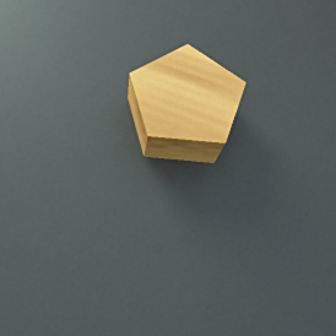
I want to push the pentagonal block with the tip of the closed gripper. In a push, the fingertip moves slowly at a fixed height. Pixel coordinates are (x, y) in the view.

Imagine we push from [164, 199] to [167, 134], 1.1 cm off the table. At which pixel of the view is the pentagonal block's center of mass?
[183, 106]

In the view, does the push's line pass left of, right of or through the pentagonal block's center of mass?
Left of it

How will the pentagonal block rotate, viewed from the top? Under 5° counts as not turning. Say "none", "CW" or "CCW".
CW
